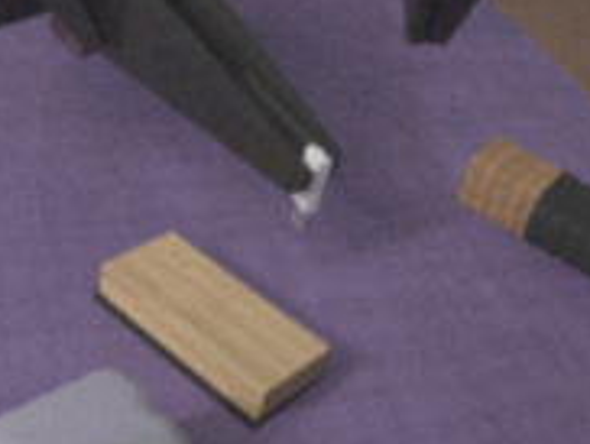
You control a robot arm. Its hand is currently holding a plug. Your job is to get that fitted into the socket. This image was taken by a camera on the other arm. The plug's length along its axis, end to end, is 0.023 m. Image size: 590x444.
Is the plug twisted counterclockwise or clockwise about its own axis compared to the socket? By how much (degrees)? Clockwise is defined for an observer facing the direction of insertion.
Can't tell exactly from this view: somewhere between 40 degrees clockwise and 15 degrees counterclockwise. A closer look or another angle would help.
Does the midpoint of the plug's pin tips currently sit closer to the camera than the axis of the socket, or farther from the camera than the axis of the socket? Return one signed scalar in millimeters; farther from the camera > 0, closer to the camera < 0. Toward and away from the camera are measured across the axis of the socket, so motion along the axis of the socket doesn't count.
17
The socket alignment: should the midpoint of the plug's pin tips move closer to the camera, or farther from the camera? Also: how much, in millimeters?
17 mm closer
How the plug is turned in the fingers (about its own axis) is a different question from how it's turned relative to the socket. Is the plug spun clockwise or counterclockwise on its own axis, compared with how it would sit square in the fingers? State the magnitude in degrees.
Unclear from this view: somewhere between 45 degrees clockwise and 10 degrees counterclockwise. A closer look or another angle would help.
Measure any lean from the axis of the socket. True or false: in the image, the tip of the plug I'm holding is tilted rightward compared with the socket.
False
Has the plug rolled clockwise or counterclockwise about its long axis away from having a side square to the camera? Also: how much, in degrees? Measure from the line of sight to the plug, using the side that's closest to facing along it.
Unclear from this view: probably between 15 degrees clockwise and 41 degrees counterclockwise. A closer look or another angle would help.
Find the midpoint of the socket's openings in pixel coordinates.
(181, 258)
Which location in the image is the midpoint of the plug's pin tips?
(295, 225)
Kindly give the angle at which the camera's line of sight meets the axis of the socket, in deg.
52
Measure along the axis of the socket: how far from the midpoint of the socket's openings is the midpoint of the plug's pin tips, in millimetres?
8 mm
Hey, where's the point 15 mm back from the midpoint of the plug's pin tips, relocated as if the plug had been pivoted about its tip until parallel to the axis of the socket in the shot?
(307, 181)
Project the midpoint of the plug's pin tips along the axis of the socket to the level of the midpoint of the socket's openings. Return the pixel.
(290, 246)
